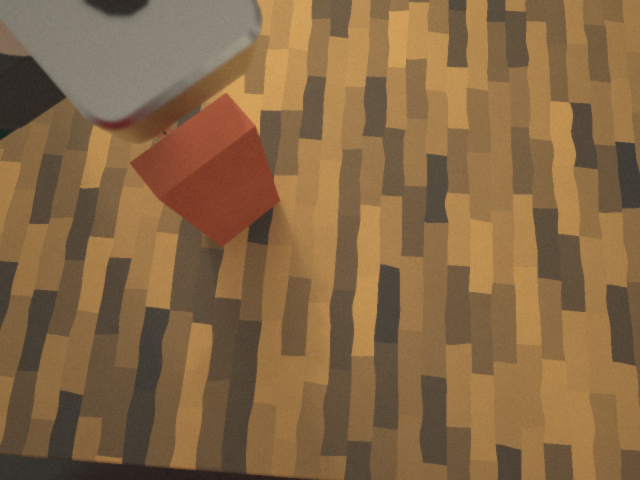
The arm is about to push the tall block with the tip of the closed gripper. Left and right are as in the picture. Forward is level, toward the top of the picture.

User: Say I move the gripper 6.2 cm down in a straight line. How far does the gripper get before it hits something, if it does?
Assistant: All the way
